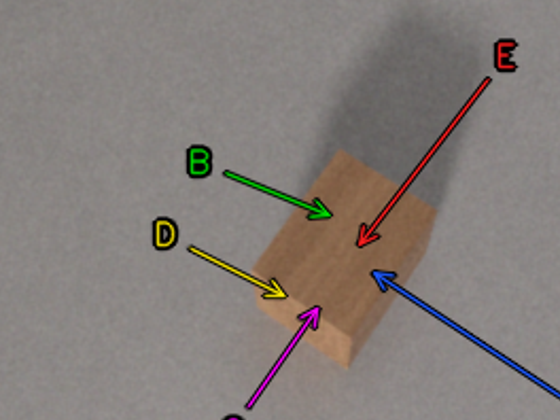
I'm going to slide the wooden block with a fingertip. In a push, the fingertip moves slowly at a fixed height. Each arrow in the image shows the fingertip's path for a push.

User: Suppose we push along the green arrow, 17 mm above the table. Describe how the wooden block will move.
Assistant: It slides, and turns clockwise by about 35° (seen from above).

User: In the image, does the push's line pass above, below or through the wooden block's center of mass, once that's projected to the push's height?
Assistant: Above it

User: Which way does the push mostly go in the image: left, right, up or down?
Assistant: right
